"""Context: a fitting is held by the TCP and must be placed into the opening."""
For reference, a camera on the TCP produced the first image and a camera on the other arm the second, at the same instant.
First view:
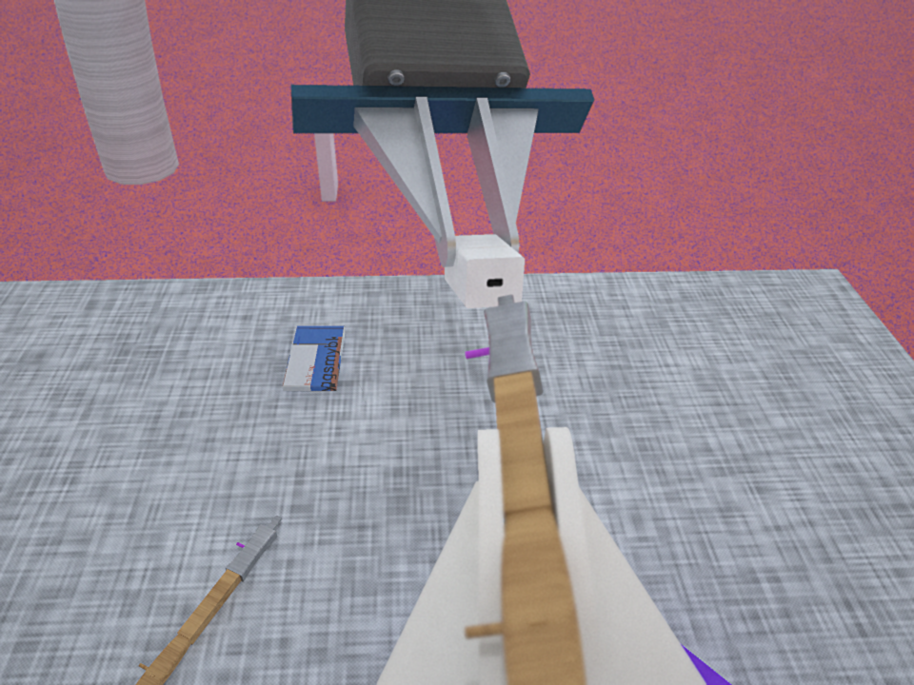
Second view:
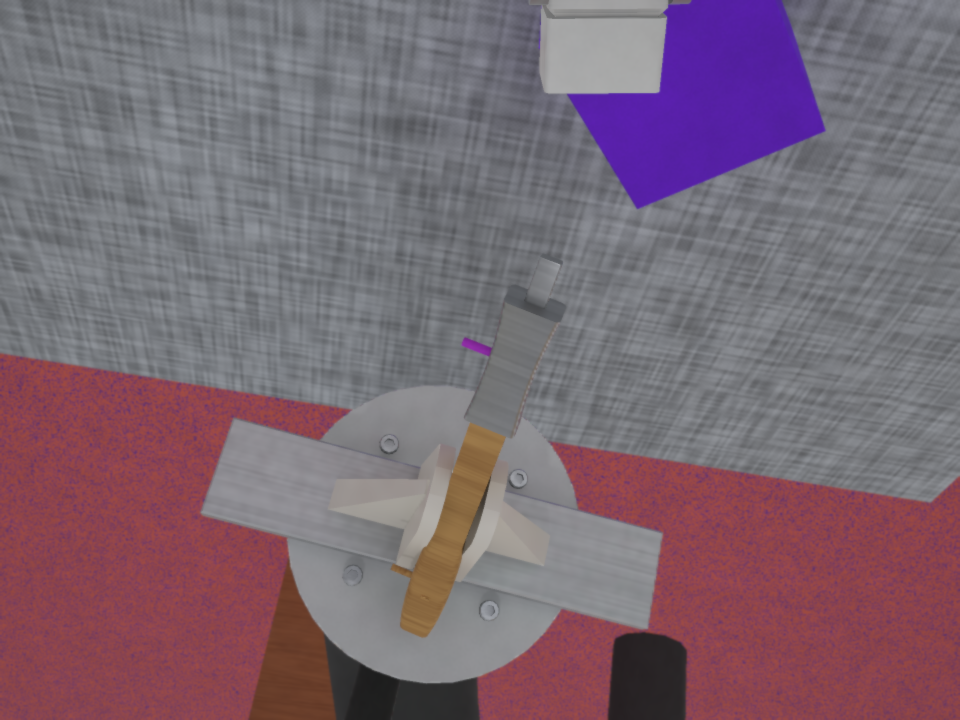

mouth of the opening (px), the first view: x=494, y=282
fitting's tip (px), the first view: x=505, y=298
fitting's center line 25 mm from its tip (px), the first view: x=511, y=356
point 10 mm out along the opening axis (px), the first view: x=506, y=295
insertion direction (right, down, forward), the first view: [-0.24, -0.39, 0.89]
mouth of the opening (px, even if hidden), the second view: x=596, y=81
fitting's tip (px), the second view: x=551, y=258
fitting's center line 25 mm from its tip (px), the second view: x=508, y=376
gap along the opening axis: 26 mm
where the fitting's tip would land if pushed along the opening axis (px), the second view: x=559, y=90
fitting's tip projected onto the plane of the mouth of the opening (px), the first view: x=474, y=265
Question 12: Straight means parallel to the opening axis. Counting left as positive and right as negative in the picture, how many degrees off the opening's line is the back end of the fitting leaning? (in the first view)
15°
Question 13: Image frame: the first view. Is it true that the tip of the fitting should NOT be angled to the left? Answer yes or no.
no
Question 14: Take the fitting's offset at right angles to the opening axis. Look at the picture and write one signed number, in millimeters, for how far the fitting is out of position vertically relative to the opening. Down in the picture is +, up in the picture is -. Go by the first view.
-5 mm
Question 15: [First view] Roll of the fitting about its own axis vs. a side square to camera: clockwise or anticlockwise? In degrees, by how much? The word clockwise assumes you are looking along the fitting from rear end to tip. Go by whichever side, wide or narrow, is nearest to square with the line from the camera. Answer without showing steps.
5 degrees anticlockwise
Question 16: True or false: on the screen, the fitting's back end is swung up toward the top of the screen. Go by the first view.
False
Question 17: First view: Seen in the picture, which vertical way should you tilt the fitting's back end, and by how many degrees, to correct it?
Up, 7°
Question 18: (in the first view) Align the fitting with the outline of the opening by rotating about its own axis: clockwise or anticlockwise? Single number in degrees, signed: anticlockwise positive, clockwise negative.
-16
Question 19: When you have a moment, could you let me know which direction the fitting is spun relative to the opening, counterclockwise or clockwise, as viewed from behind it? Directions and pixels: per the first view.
Counterclockwise
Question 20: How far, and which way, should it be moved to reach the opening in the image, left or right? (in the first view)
6 mm right
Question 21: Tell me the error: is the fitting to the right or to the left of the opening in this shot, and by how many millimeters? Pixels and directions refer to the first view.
To the left, 6 millimeters
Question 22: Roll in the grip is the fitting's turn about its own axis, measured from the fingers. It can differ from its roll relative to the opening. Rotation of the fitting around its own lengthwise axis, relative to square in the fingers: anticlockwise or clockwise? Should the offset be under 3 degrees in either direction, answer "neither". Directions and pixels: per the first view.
anticlockwise
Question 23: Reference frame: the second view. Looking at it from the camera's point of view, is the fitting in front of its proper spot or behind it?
front
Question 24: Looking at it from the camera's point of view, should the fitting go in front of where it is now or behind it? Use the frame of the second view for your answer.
behind
